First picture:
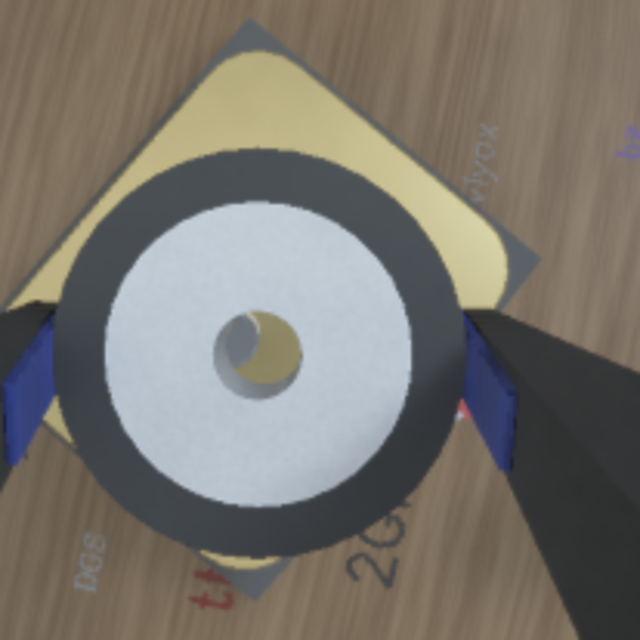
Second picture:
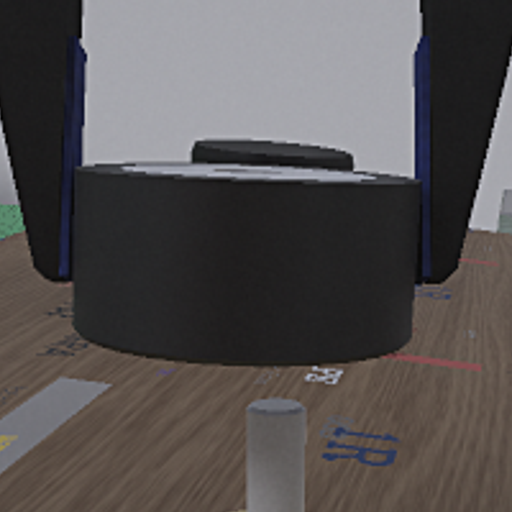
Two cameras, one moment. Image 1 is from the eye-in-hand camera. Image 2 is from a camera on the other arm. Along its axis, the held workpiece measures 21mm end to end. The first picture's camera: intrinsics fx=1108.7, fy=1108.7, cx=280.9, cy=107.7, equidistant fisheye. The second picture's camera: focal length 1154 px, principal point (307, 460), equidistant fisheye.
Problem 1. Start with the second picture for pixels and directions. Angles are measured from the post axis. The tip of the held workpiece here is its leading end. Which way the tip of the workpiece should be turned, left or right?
It should be turned to the right.

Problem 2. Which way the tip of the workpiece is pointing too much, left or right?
It points too much to the left.

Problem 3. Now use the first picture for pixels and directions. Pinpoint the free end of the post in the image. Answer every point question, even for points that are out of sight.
(229, 339)

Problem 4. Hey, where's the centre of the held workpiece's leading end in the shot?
(264, 346)

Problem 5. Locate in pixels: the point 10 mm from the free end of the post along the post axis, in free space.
(227, 342)

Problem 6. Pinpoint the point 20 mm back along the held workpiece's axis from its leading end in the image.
(257, 355)

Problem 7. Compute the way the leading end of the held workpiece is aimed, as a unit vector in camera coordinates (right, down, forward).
[0.02, 0.17, 0.99]

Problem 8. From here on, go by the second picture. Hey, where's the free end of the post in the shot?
(276, 404)

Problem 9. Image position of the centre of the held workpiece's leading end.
(241, 331)

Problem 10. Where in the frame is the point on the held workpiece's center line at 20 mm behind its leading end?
(248, 175)

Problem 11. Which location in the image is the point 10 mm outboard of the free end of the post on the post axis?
(276, 328)

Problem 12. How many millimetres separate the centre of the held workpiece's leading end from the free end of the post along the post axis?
9.5 mm

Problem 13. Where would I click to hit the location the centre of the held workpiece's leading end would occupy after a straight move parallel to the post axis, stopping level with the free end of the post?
(242, 403)

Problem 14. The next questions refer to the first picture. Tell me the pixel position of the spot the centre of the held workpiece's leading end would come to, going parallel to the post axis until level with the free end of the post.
(264, 342)

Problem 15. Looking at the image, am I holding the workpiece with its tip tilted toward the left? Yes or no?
No
